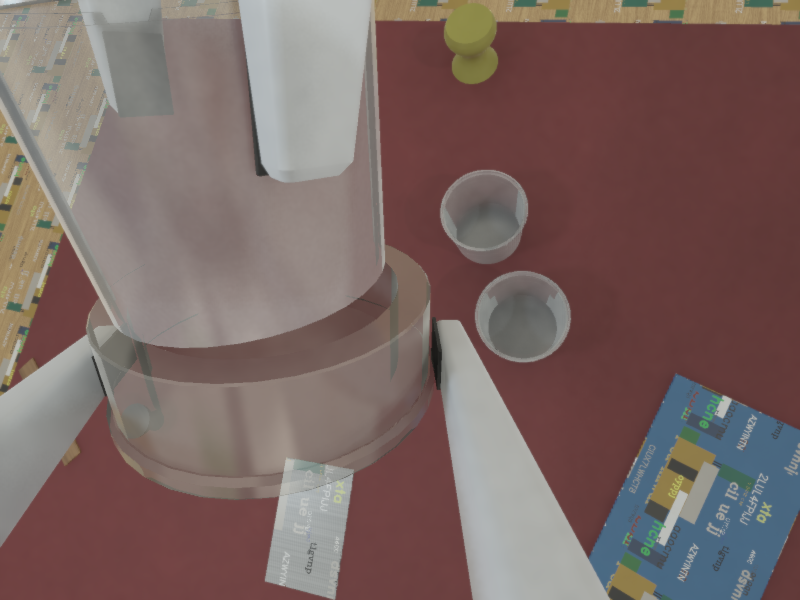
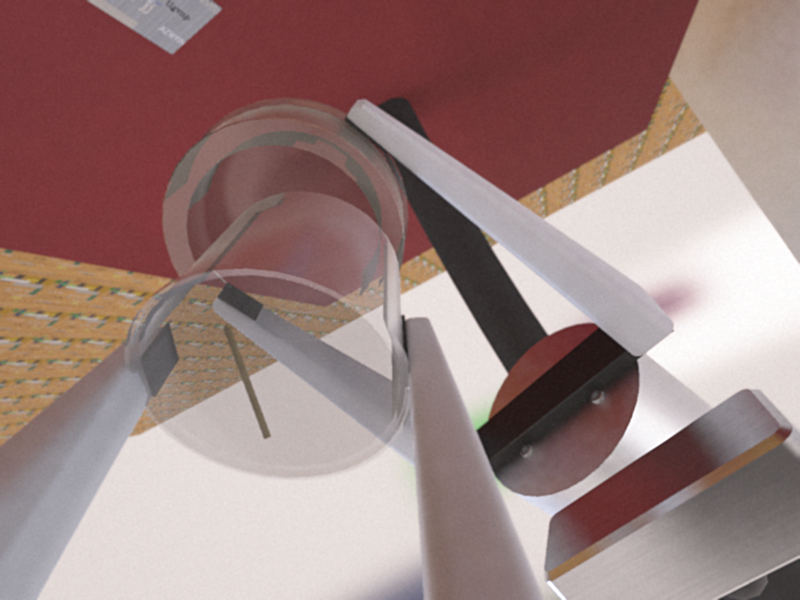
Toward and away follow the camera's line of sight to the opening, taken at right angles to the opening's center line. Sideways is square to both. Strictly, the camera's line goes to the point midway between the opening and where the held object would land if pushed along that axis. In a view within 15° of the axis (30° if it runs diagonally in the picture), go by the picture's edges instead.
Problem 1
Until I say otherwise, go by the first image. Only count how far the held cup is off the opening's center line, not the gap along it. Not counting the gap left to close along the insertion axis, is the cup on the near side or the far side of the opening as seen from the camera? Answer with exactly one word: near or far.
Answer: near
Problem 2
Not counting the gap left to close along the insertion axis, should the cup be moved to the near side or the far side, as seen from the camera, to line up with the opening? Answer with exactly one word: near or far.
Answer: far
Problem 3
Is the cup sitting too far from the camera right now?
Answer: No
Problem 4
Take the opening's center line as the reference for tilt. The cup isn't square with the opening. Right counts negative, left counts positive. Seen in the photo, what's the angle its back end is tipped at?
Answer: 5°
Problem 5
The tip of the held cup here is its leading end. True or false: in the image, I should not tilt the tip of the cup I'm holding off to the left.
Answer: False
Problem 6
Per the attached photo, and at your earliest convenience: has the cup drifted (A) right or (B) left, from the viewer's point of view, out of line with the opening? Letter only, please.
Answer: B
